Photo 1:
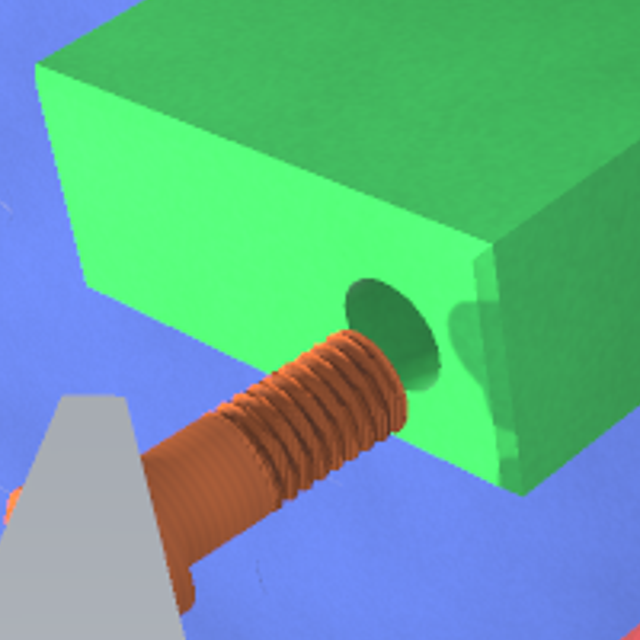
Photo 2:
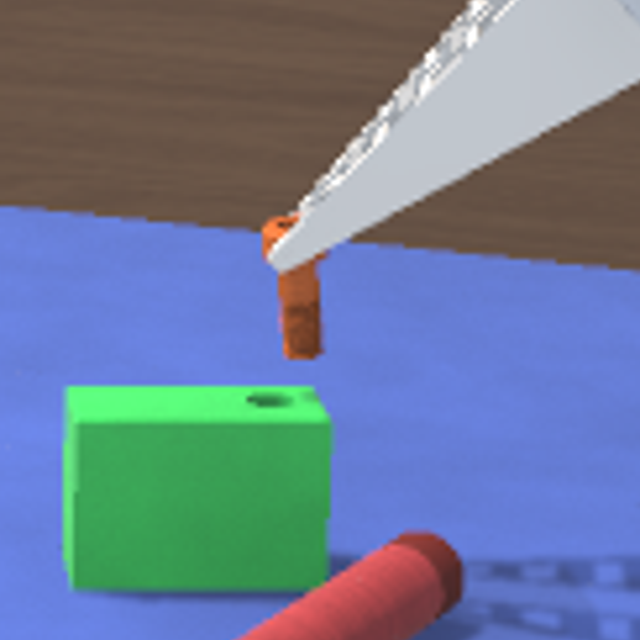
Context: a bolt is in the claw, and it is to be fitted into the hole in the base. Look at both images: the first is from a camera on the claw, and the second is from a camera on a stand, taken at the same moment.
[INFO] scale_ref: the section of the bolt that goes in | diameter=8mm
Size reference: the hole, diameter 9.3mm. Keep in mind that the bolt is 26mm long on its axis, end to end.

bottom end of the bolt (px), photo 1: (372, 378)
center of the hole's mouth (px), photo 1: (392, 335)
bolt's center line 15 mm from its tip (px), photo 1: (194, 492)
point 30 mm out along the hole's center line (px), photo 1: (75, 562)
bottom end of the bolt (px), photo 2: (304, 353)
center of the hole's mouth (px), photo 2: (271, 400)
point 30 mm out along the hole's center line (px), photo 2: (277, 248)
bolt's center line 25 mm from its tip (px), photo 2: (294, 229)
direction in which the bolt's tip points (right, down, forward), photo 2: [0.12, 0.96, 0.27]
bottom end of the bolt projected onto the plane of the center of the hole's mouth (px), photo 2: (302, 394)
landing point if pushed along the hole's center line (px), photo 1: (454, 318)
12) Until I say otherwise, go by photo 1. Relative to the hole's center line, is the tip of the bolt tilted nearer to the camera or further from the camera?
nearer
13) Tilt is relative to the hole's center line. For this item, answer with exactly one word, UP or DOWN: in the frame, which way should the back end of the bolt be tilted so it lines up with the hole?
DOWN
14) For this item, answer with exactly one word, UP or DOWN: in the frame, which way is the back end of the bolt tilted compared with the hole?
UP
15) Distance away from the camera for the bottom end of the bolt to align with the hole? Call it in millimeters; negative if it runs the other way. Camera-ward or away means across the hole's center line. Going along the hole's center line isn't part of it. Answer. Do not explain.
8
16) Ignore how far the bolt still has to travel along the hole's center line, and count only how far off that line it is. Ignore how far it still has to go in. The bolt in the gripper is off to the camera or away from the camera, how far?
To the camera, 8 mm.
